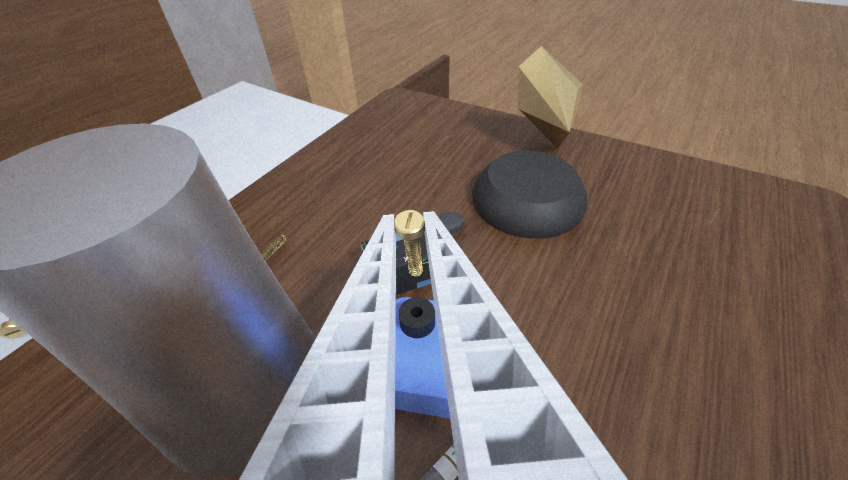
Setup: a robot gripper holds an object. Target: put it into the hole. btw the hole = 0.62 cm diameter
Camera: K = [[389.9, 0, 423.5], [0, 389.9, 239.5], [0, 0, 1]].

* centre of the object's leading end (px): (415, 271)
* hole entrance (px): (416, 312)
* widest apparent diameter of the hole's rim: 13 px
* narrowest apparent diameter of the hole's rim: 11 px
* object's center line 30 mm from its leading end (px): (409, 225)
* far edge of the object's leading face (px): (415, 265)
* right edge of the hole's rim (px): (423, 311)
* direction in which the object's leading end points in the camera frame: [0.06, 0.62, 0.78]
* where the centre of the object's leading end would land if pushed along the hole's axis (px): (419, 313)
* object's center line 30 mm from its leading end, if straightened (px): (412, 219)
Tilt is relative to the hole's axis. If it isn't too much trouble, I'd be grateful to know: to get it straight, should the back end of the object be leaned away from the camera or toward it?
Away
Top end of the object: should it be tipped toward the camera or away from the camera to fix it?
away
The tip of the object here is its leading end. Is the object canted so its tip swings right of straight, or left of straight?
Right
